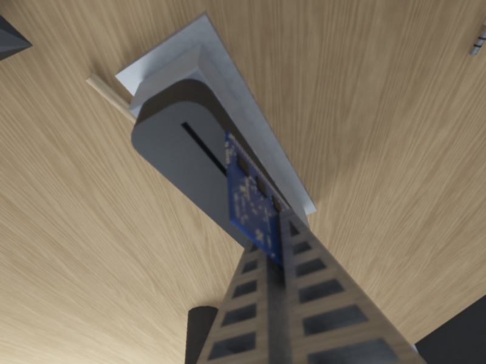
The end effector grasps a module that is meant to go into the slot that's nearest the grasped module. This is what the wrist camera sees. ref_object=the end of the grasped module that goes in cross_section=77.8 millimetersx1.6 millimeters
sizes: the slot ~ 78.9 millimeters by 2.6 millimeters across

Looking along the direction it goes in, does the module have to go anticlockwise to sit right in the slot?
No
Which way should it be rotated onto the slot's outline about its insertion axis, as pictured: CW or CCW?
CW
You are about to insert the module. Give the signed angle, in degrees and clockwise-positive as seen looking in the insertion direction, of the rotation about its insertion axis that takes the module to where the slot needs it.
+3°
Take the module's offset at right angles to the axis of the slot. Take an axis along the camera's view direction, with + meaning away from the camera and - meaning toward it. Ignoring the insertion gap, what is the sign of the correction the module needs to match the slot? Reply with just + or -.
-
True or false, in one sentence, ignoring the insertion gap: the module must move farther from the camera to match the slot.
False, it must not move farther from the camera.
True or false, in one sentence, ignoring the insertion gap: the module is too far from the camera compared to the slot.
True, it is too far from the camera.
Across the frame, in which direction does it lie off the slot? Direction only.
right
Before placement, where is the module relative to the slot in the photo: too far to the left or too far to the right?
It's too far to the right.
